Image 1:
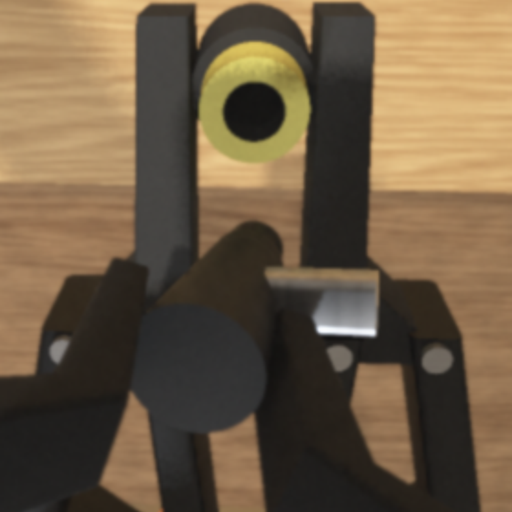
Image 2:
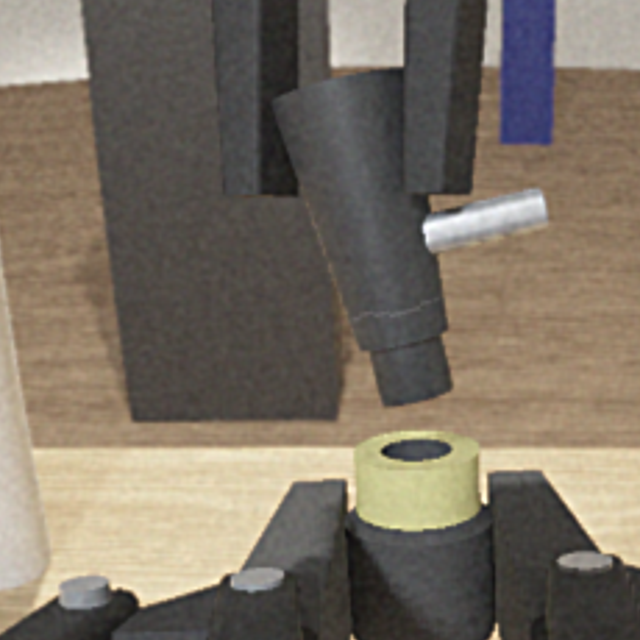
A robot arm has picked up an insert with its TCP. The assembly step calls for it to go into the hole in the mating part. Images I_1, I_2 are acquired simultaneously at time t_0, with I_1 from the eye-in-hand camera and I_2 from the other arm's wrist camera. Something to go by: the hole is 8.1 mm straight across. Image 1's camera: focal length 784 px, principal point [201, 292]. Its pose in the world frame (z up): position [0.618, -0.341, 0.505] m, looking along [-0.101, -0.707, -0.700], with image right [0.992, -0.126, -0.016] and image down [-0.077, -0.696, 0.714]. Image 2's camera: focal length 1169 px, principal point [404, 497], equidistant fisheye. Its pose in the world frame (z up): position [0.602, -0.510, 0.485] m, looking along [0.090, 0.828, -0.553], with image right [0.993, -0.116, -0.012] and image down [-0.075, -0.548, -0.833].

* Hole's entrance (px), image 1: [254, 112]
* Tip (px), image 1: [255, 246]
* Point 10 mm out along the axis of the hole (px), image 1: [255, 141]
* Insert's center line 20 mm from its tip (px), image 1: [220, 315]
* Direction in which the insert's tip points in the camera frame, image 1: [0.25, -0.42, 0.88]
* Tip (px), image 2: [418, 397]
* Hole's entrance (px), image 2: [416, 449]
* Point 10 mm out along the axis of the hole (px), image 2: [413, 364]
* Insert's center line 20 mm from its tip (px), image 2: [369, 200]
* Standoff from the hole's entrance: 10.2 mm
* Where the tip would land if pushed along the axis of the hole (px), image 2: [422, 493]
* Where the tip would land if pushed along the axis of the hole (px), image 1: [254, 210]

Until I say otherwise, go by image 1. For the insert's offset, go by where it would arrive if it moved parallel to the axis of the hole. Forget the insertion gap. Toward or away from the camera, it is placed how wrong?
Too far away from the camera

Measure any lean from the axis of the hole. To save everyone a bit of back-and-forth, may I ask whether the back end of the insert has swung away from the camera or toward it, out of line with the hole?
Toward

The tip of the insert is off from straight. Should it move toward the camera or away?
toward

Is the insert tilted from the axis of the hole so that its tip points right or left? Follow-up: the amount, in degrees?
11° right

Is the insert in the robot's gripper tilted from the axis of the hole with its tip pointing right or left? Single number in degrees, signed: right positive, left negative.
+11

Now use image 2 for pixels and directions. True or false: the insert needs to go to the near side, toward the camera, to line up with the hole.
False

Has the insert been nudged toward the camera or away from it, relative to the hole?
Toward it
